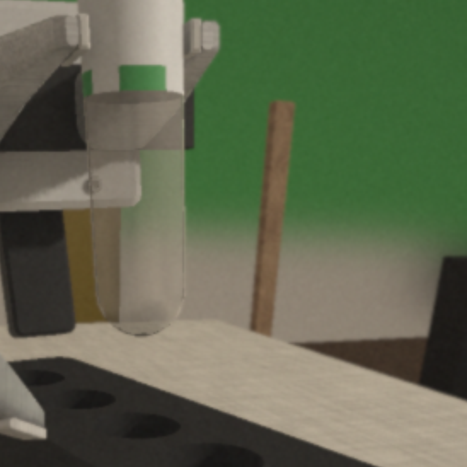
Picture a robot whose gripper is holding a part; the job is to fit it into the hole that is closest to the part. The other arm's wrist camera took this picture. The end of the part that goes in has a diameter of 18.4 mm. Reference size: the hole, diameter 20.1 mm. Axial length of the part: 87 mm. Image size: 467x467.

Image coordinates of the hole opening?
(136, 424)
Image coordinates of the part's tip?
(142, 335)
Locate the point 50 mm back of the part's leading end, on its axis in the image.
(132, 53)
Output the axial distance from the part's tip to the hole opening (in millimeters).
20.2 mm
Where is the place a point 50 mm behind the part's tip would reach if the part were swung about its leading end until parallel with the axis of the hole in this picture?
(149, 54)
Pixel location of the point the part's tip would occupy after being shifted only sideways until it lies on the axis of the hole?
(138, 333)
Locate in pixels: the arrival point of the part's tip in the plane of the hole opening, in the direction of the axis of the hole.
(139, 427)
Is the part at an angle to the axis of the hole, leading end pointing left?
No
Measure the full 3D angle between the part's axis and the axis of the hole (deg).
3.6 degrees
